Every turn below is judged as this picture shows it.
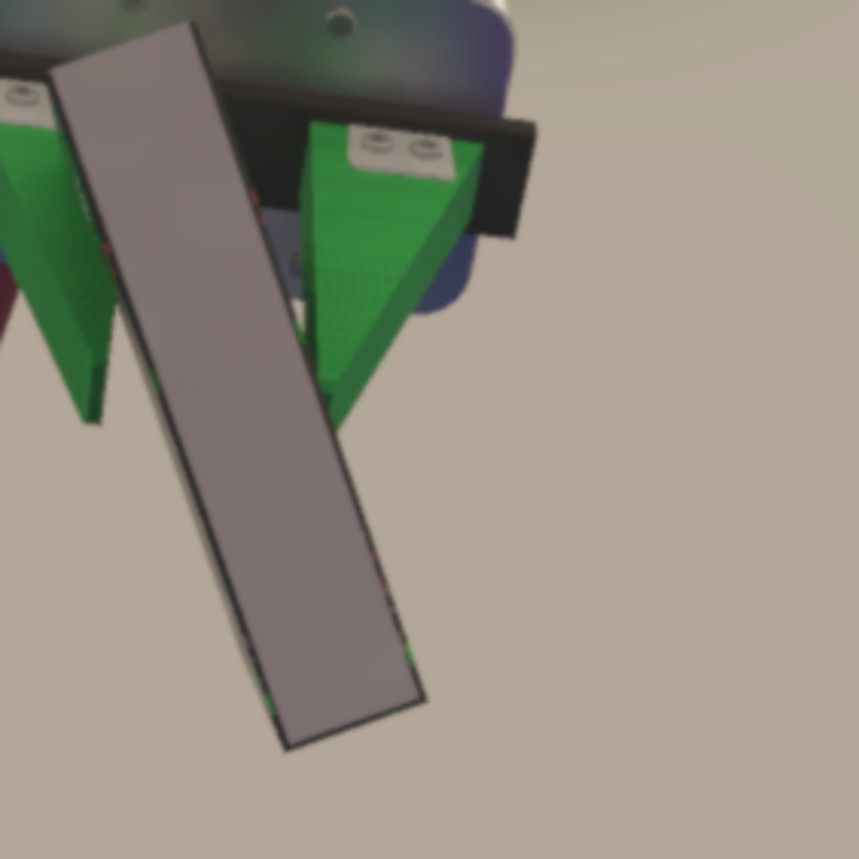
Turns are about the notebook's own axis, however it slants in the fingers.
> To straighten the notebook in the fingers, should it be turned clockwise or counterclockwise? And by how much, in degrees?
26° clockwise
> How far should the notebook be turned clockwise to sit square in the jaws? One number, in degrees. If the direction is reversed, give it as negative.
26
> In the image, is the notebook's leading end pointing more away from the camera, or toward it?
toward
